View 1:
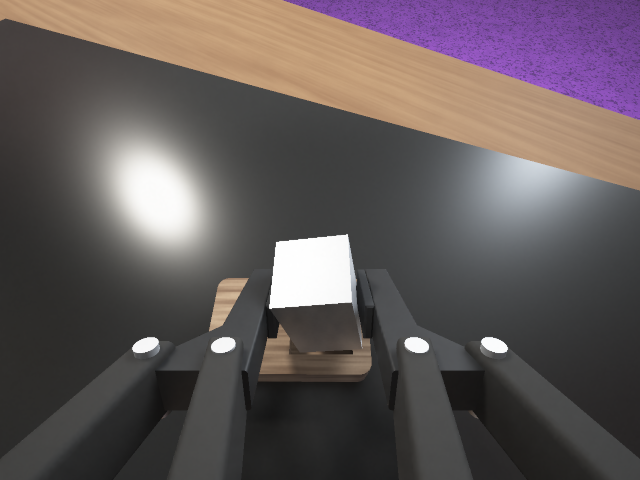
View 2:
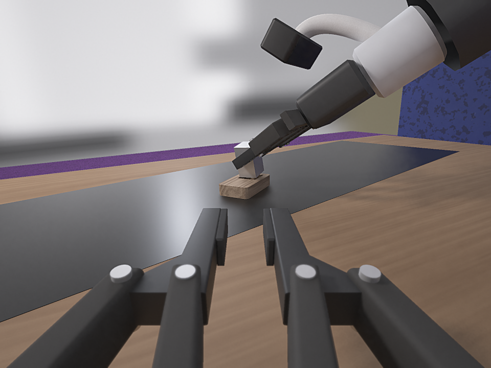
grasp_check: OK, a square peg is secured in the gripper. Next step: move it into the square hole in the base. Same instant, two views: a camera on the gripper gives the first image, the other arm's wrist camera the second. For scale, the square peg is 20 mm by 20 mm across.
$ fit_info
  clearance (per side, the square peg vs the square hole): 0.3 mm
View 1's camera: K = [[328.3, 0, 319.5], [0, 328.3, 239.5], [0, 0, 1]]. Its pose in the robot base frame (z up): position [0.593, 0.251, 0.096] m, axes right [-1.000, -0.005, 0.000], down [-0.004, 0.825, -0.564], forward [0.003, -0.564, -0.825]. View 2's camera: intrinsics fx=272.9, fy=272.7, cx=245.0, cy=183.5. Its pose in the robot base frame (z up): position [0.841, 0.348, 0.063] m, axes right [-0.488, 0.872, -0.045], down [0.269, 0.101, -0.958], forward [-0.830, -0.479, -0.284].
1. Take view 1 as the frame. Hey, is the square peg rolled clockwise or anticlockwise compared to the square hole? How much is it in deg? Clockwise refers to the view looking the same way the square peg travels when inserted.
0 deg

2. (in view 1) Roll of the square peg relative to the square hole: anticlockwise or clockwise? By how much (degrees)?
0 deg

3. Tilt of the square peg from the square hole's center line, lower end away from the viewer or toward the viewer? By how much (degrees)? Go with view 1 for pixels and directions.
Toward, 2 deg

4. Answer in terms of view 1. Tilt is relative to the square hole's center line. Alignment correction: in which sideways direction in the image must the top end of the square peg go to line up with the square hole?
Right

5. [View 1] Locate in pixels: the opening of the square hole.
(321, 323)

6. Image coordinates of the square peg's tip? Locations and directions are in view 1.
(330, 321)

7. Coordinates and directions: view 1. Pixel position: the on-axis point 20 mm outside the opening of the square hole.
(321, 299)

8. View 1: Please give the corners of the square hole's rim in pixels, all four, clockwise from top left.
(292, 295), (349, 295), (352, 354), (288, 354)

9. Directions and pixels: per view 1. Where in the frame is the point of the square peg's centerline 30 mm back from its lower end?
(313, 275)

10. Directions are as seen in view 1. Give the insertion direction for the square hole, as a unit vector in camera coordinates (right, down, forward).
[0.00, 0.56, 0.83]

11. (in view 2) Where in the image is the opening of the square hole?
(250, 176)

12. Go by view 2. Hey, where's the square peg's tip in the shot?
(251, 173)

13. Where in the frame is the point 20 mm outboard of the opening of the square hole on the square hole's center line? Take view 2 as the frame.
(249, 158)

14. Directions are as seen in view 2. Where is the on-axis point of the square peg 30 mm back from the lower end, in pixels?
(247, 147)

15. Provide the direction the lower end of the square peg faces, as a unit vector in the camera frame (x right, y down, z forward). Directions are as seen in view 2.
[0.17, 0.90, 0.40]

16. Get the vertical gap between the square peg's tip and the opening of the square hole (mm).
2 mm

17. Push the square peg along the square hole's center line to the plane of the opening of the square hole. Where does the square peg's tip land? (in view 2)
(252, 175)

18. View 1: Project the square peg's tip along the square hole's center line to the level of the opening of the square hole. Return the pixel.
(330, 323)

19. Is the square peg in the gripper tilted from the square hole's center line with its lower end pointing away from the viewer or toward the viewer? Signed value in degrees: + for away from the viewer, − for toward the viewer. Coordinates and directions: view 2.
8

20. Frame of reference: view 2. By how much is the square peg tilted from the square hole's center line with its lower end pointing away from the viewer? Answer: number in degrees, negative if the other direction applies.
8
